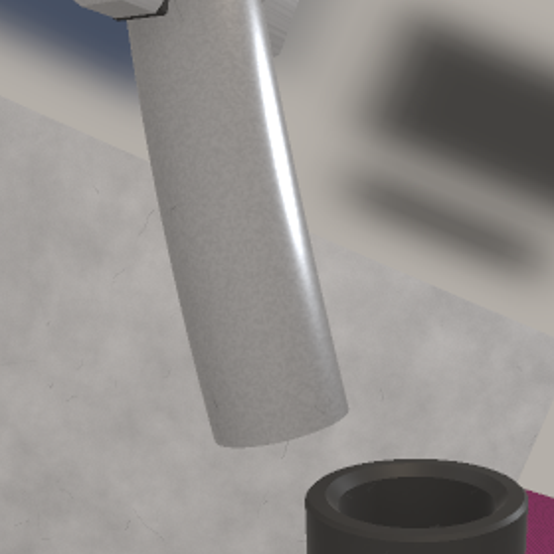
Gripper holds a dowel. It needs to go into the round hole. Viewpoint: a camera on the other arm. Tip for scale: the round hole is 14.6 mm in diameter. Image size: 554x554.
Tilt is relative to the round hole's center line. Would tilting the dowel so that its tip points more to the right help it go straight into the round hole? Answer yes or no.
no
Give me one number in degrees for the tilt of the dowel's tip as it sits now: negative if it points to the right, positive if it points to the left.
-12°
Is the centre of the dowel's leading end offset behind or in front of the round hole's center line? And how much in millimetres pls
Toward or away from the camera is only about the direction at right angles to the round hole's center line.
Behind, 6 mm
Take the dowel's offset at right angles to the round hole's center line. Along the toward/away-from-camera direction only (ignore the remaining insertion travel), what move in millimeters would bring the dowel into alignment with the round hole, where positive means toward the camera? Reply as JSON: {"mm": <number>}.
{"mm": 6}
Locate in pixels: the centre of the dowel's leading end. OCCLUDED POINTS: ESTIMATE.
(281, 423)
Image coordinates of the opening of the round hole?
(416, 492)
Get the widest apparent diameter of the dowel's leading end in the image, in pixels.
137 px
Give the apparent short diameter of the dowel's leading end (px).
33 px
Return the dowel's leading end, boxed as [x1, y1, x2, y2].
[214, 402, 348, 447]
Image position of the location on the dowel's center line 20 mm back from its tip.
(234, 221)
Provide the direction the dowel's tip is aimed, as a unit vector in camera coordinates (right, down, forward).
[0.21, 0.98, 0.05]
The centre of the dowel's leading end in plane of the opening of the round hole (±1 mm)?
No
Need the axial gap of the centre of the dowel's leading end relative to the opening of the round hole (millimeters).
5 mm
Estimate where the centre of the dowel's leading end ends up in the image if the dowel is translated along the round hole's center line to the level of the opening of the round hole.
(283, 473)
